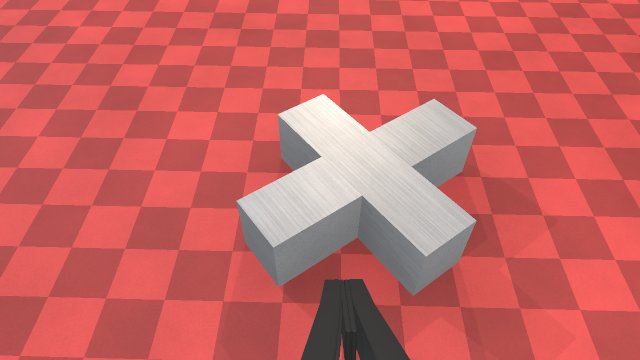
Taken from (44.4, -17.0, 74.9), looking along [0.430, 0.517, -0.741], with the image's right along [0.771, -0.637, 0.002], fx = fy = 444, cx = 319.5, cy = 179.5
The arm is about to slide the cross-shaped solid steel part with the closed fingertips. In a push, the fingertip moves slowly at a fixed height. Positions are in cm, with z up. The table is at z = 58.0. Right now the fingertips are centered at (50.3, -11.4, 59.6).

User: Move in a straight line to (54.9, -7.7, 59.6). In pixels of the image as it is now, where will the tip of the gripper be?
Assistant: (364, 180)

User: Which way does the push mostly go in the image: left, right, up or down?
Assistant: up

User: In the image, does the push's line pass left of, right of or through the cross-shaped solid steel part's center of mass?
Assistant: Through it

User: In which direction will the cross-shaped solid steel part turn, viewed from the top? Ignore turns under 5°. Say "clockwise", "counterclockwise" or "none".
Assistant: none

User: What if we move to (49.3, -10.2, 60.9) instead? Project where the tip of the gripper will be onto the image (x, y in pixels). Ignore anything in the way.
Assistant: (302, 269)

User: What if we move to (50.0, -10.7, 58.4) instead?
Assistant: (325, 301)

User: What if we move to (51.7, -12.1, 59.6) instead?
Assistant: (383, 287)

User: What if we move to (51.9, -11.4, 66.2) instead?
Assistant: (397, 147)

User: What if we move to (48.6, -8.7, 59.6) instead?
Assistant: (265, 270)
